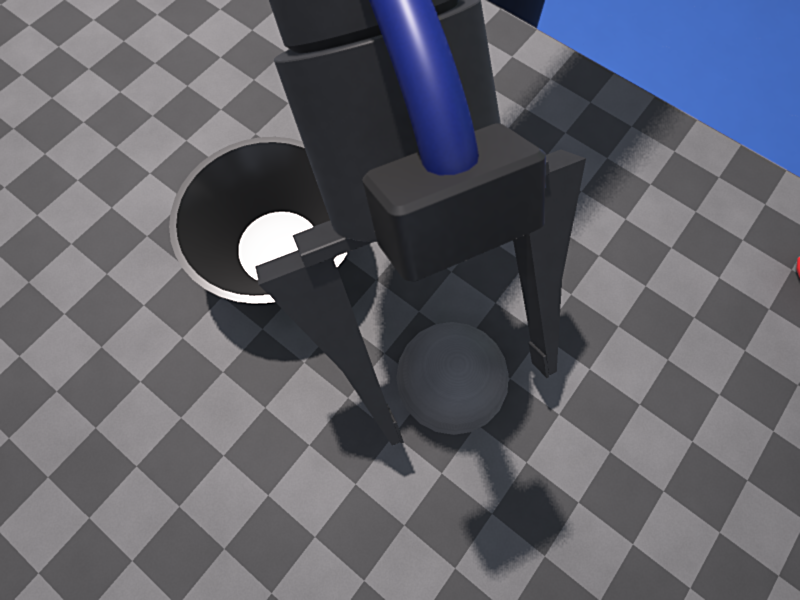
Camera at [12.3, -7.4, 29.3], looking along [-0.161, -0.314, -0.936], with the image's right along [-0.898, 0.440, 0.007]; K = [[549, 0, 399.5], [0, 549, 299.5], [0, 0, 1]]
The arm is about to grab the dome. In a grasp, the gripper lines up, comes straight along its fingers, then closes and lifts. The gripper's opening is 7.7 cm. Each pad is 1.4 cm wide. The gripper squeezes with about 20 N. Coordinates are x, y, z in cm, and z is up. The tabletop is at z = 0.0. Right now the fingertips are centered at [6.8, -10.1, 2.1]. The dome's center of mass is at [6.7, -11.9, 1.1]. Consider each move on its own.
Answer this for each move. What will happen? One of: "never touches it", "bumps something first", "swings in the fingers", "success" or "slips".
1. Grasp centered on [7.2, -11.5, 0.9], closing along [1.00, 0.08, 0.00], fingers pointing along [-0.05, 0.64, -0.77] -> success
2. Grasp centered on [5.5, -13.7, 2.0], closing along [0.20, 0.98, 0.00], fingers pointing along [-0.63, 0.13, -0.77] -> bumps something first
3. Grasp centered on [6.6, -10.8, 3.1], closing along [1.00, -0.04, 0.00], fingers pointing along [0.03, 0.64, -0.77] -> slips
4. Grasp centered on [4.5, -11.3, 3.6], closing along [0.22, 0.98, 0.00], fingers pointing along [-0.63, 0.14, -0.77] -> never touches it
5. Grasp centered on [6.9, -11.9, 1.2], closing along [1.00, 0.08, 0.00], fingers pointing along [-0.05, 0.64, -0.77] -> success
